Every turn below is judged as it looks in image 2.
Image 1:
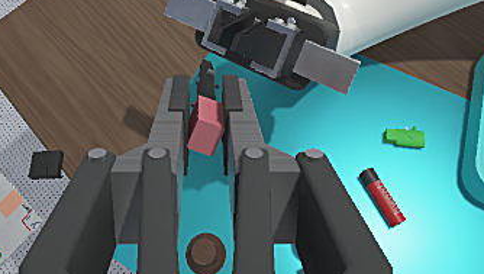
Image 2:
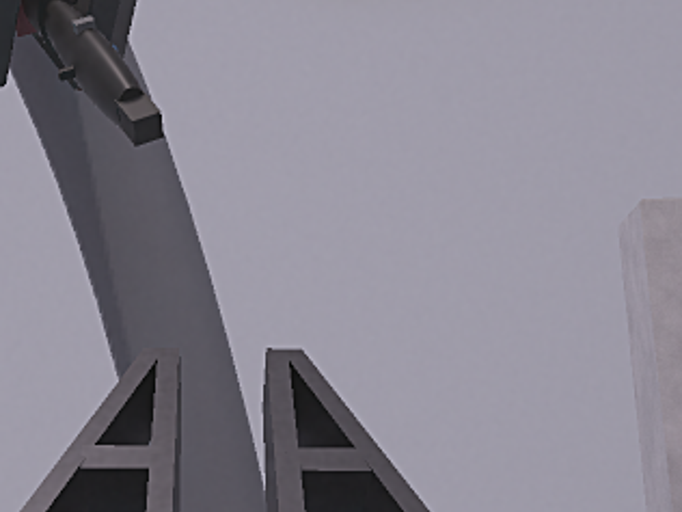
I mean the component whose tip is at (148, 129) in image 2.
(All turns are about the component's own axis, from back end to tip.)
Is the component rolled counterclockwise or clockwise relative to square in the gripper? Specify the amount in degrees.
Counterclockwise, 21°

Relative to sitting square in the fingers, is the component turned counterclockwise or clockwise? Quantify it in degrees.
Counterclockwise, 21°
